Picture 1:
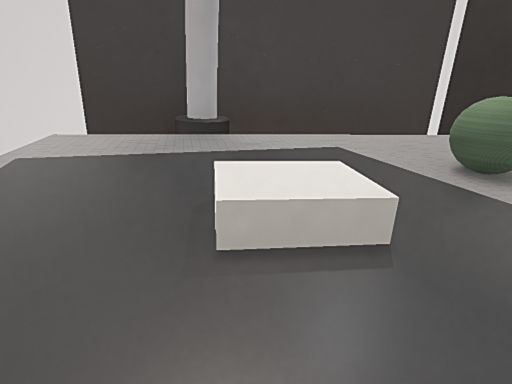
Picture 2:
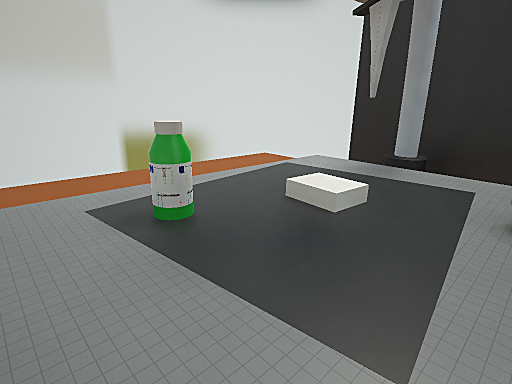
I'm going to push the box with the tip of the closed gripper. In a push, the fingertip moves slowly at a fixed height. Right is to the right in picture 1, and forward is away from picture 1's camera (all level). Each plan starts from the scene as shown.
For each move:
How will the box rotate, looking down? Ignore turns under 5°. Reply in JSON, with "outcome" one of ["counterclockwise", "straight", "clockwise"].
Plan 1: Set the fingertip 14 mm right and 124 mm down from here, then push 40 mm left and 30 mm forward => {"outcome": "counterclockwise"}
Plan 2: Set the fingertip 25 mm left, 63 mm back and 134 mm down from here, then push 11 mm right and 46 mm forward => {"outcome": "counterclockwise"}
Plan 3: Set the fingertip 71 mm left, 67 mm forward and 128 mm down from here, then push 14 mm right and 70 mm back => {"outcome": "straight"}
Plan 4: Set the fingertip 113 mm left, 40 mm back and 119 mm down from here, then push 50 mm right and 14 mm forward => {"outcome": "counterclockwise"}
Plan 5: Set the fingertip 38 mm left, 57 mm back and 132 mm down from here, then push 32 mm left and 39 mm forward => {"outcome": "clockwise"}
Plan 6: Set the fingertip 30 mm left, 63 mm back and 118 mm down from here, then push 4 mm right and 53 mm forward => {"outcome": "counterclockwise"}
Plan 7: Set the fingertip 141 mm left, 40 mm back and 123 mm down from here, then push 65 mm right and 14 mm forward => {"outcome": "counterclockwise"}
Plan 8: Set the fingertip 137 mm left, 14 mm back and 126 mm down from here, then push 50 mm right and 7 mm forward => {"outcome": "straight"}
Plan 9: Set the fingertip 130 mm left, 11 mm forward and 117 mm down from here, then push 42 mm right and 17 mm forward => {"outcome": "clockwise"}
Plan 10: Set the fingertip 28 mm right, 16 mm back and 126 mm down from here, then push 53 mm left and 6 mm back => {"outcome": "clockwise"}
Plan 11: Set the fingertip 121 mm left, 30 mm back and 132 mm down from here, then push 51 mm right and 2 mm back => {"outcome": "counterclockwise"}
